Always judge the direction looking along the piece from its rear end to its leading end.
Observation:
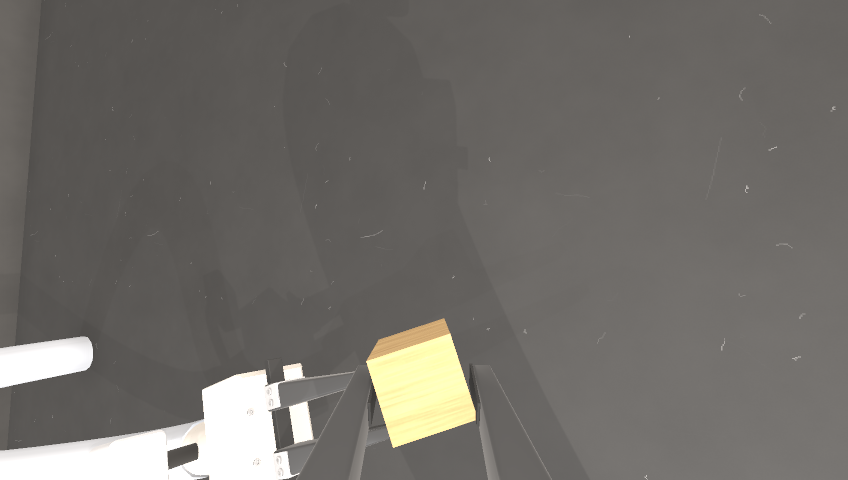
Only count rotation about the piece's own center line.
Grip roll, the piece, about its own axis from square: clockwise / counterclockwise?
Counterclockwise

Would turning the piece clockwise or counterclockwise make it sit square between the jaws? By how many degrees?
Clockwise, 18°
